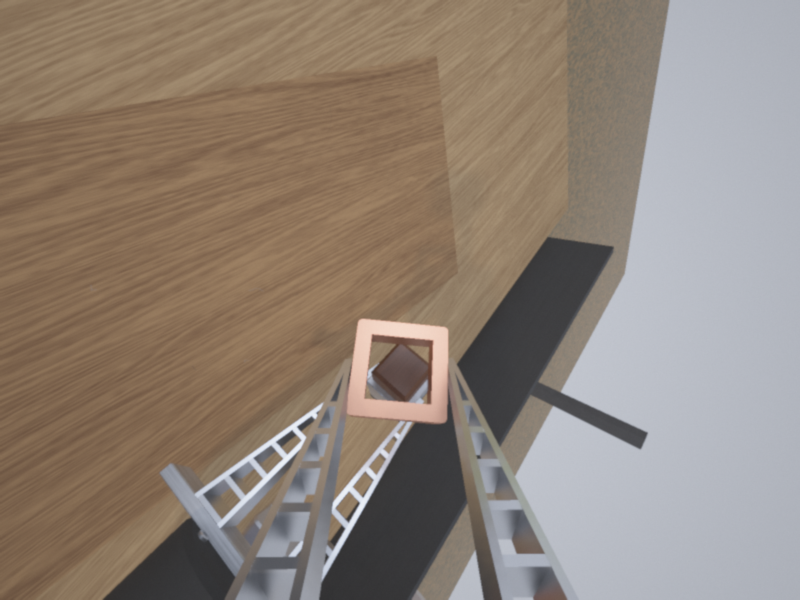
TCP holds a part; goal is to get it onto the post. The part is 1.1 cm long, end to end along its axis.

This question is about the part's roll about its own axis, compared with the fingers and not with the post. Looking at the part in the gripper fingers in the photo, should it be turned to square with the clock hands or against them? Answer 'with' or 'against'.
against
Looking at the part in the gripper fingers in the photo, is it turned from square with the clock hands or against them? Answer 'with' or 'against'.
with
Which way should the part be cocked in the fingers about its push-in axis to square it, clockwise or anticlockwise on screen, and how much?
anticlockwise, 5°
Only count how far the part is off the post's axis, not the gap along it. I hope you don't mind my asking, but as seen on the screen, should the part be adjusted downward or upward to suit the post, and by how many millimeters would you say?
Upward, 8 mm
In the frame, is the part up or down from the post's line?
It's down from the line in the frame.
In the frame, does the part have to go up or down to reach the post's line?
It has to go up in the frame.
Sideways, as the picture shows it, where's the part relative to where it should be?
Too far left
